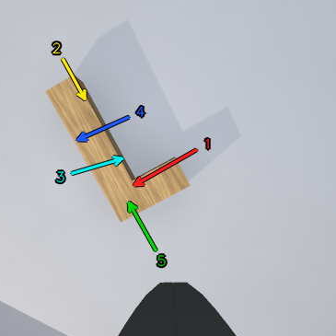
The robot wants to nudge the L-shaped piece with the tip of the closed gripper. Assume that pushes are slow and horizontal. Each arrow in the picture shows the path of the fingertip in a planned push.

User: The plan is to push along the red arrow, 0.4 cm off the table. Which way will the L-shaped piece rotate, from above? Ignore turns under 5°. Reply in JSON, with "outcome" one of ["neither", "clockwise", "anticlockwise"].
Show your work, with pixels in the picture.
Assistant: The push goes from [195, 150] to [135, 184].
In the picture, it goes mostly left.
The center of mass is at [117, 159].
The push's line passes below the center of mass.
Pushing left, below the center of mass, turns it clockwise.
Answer: {"outcome": "clockwise"}
